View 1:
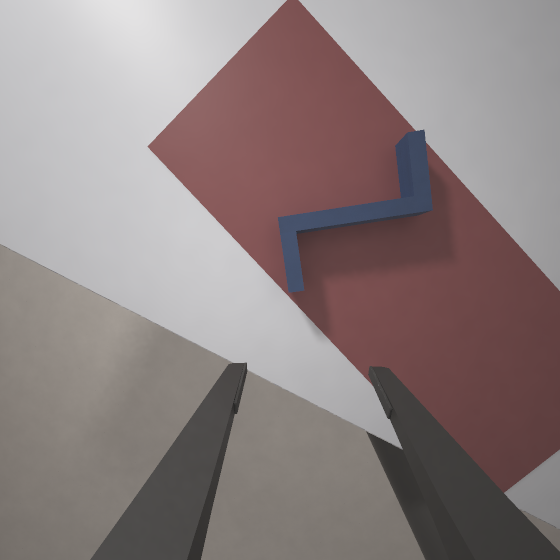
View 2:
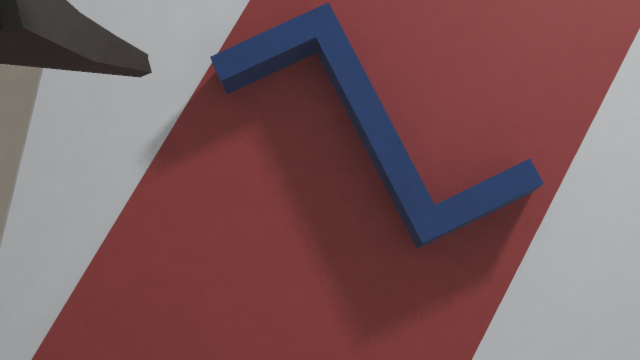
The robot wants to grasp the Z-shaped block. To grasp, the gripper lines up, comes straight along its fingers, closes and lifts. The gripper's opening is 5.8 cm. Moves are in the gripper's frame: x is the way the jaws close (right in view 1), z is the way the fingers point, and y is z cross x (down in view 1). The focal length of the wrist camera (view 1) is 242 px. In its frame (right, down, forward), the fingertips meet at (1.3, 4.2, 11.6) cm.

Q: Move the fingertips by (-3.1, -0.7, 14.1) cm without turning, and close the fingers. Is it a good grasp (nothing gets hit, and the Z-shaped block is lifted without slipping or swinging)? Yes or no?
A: No

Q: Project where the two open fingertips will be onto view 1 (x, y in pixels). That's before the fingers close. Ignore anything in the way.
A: (239, 269) and (296, 270)

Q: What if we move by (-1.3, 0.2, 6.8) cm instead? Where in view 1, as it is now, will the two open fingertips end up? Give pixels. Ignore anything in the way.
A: (244, 309) and (322, 310)

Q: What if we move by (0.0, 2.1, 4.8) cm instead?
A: (259, 345) and (343, 347)

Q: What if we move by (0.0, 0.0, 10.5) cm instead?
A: (266, 288) and (331, 289)

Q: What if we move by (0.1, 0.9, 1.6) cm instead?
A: (255, 361) and (360, 364)
